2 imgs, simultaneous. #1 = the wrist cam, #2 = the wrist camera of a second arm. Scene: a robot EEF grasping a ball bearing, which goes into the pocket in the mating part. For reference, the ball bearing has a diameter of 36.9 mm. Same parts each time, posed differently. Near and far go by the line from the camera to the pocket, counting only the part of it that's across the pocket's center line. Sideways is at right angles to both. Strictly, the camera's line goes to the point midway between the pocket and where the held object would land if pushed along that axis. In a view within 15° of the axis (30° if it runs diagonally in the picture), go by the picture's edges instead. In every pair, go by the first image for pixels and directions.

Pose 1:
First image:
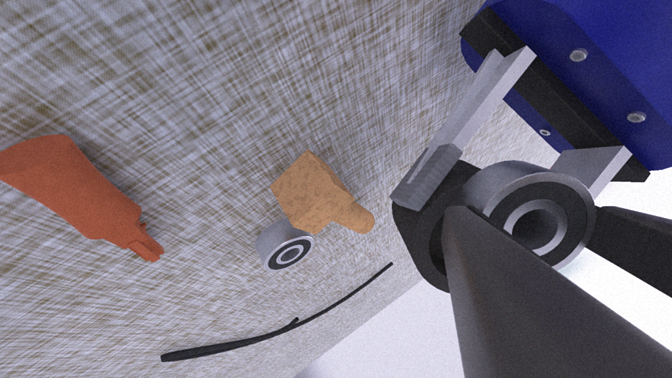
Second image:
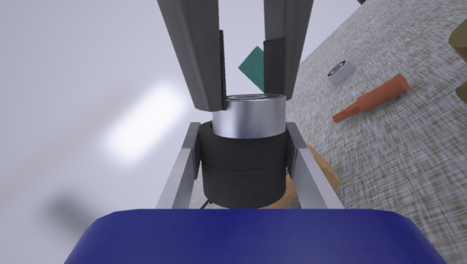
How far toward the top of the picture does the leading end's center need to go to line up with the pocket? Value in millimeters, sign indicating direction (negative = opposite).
-15
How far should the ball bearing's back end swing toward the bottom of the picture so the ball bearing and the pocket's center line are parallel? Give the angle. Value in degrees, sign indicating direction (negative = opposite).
0
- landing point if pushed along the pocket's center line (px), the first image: (503, 209)

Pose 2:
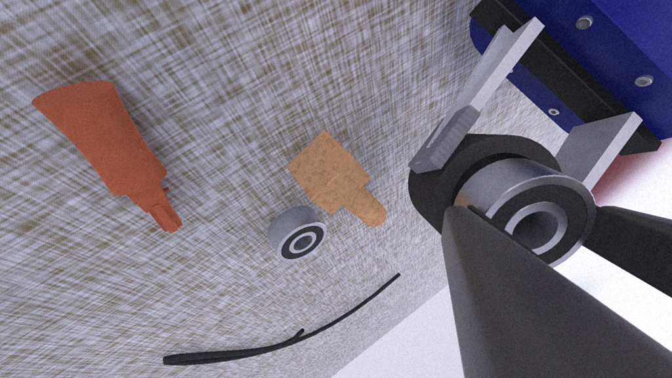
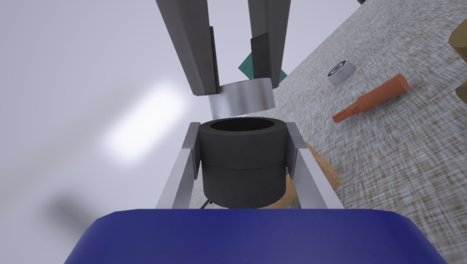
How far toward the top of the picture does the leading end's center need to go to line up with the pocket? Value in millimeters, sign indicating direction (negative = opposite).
+1
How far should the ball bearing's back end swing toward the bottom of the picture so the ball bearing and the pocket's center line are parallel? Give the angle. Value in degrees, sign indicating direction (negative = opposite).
-9
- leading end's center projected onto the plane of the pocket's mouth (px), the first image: (493, 202)

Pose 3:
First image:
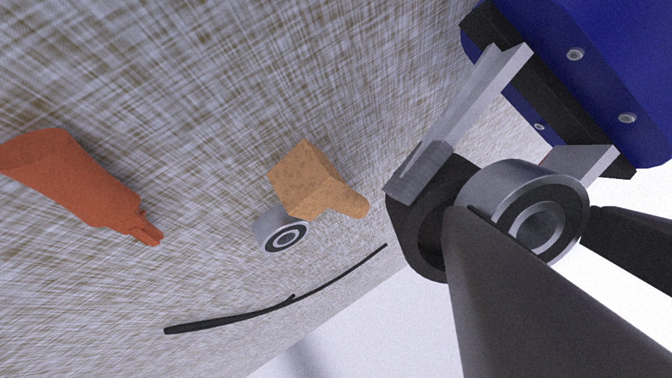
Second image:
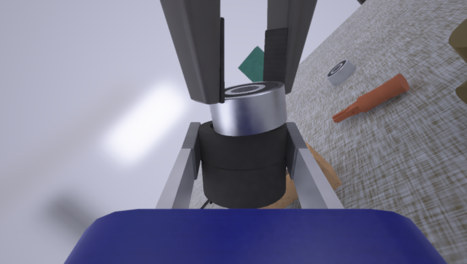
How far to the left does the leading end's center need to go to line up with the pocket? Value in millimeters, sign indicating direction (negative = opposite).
+16
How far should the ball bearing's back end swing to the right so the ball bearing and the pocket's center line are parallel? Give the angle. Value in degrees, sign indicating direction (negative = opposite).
-7
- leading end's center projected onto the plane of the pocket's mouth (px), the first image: (492, 202)

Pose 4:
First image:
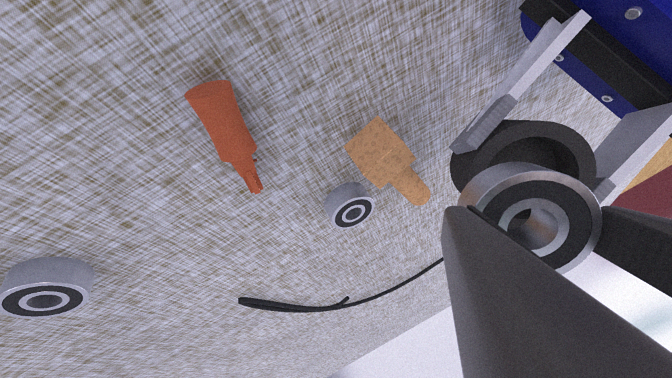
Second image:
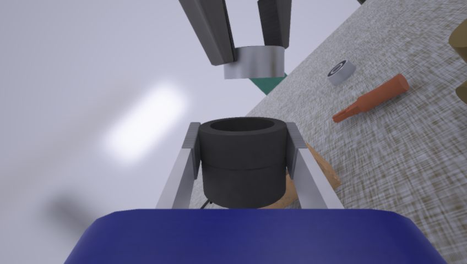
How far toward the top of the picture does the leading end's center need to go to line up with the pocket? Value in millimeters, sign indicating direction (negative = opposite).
+14
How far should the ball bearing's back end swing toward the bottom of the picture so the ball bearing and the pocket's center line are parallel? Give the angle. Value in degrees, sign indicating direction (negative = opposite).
0
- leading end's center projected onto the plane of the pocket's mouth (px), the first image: (486, 192)

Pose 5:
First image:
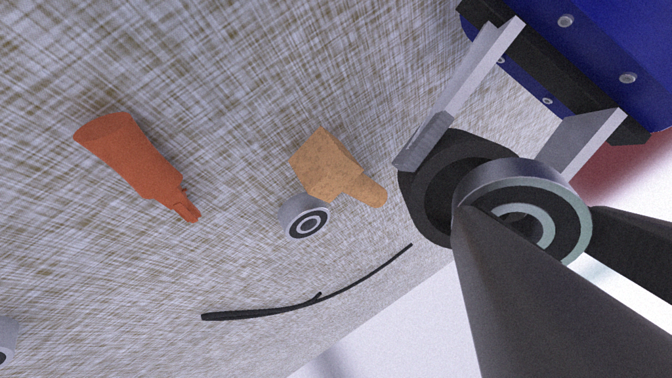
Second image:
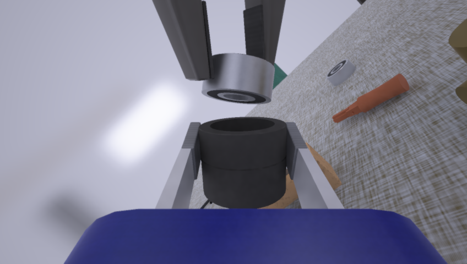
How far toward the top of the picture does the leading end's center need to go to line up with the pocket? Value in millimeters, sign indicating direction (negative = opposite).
-8
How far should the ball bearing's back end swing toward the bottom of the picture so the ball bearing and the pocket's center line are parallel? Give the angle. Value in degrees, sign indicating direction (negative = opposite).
-16
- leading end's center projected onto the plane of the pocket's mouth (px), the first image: (487, 190)
